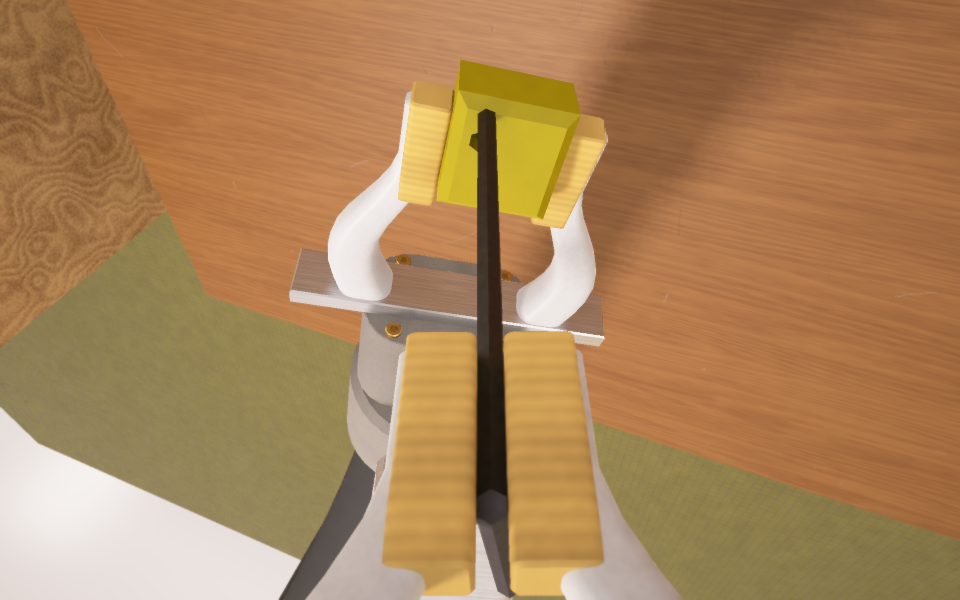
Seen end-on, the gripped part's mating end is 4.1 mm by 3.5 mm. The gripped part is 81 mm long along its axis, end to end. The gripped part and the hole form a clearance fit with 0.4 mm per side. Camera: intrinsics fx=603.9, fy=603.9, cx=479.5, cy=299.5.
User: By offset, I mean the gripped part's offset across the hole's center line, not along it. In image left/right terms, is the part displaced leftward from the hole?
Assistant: No
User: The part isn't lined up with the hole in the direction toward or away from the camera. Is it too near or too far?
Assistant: Too near
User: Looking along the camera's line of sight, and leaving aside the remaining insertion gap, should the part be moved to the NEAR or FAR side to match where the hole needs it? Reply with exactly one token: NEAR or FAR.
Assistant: FAR
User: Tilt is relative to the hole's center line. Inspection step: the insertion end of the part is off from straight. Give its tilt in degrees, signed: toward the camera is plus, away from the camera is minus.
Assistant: 4.4°
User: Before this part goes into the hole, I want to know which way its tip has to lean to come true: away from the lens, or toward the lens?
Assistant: Away from the lens
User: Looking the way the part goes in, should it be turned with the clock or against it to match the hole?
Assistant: With it
